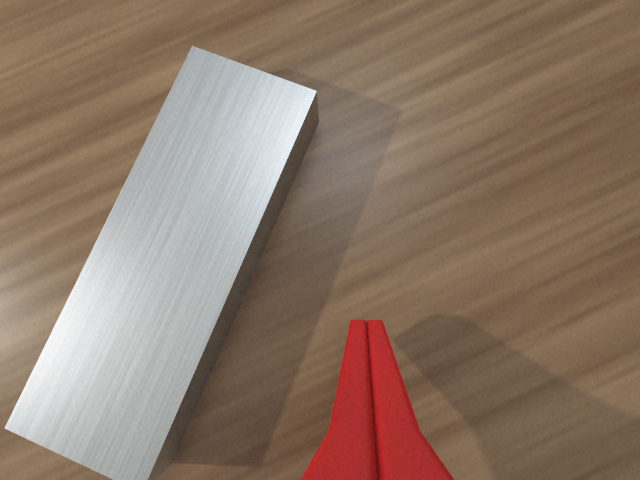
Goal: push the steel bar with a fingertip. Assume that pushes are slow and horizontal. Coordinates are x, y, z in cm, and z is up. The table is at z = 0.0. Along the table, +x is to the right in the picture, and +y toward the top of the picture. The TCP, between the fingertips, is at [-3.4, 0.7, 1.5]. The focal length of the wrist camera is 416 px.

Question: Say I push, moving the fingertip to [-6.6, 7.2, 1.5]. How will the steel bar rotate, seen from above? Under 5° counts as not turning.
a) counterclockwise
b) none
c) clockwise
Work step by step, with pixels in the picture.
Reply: The push goes from [365, 330] to [265, 128].
In the picture, it goes mostly up.
The center of mass is at [182, 255]. Projected to the push's height, it's at [178, 253].
The push's line passes right of the center of mass.
Pushing up, right of the center of mass, turns it counterclockwise.
Answer: a
